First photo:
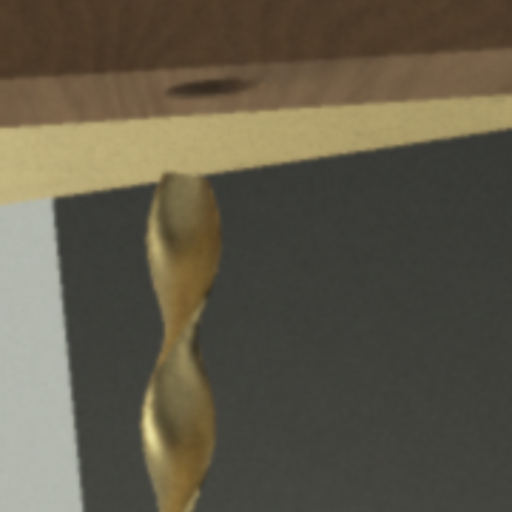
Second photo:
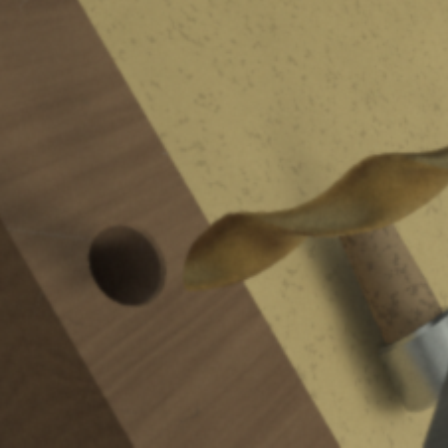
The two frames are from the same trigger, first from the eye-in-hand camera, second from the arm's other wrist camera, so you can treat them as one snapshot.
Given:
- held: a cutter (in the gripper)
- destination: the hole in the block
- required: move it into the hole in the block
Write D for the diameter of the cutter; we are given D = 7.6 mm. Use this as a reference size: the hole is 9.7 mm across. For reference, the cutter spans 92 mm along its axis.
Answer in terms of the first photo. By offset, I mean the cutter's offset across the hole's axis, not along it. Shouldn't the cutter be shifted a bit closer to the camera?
No
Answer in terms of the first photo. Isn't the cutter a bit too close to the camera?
Yes
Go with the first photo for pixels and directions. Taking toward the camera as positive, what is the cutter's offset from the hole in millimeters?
0.8 mm
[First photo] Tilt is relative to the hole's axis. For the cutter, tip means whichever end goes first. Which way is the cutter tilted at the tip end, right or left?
Right
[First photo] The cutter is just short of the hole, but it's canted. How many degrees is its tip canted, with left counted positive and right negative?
-7.1°
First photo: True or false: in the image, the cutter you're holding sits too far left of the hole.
True
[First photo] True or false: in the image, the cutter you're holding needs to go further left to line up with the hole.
False
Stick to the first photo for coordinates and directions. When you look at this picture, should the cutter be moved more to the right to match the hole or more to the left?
right
